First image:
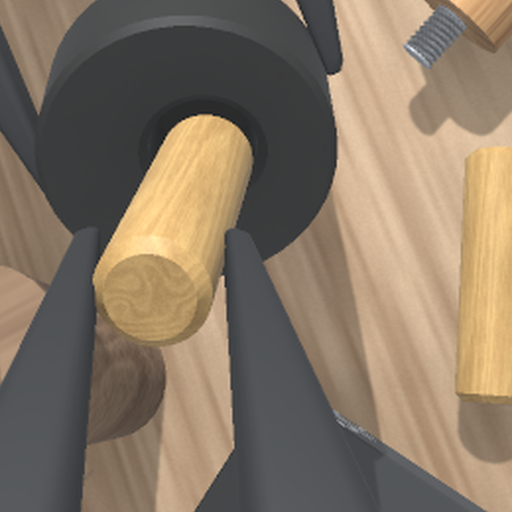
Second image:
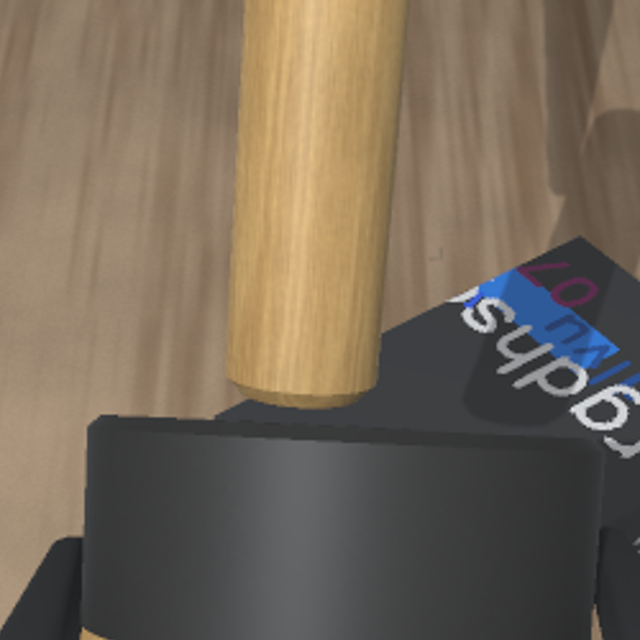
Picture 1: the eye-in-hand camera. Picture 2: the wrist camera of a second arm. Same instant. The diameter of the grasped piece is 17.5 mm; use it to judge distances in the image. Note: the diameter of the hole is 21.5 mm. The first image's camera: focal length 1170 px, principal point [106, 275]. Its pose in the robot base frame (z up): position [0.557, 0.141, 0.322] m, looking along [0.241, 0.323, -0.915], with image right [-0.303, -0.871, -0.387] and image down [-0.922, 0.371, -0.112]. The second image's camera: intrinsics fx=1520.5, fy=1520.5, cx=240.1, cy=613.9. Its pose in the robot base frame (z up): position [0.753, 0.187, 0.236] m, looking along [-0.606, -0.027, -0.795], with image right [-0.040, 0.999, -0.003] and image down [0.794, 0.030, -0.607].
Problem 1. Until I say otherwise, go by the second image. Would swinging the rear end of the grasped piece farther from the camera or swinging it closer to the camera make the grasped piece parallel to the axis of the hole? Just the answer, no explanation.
farther
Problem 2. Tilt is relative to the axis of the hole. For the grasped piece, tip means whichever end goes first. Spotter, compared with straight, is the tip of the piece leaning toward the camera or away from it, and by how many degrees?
Away from the camera, 13.7°
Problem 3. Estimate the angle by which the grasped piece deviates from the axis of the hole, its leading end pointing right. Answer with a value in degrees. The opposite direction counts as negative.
-1.2
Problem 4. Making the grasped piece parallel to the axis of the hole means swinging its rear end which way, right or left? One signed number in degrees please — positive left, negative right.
+1.2
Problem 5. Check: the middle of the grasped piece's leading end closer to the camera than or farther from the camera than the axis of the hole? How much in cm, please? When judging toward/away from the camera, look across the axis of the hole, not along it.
closer, 0.07 cm
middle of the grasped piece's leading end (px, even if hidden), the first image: [207, 156]
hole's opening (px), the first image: [202, 153]
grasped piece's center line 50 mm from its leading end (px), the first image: [166, 257]
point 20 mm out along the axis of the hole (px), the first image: [201, 208]
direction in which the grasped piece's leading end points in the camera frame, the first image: [0.20, -0.40, 0.89]
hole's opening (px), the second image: [310, 424]
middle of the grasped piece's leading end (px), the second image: [299, 394]
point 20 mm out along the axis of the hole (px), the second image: [319, 248]
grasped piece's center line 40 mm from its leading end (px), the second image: [326, 22]
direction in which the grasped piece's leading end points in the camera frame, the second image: [-0.06, 0.93, 0.36]
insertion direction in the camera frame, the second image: [-0.05, 0.99, 0.13]
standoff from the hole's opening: 0.35 cm
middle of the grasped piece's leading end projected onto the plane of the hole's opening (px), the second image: [297, 424]
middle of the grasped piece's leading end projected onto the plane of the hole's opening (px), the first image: [207, 147]
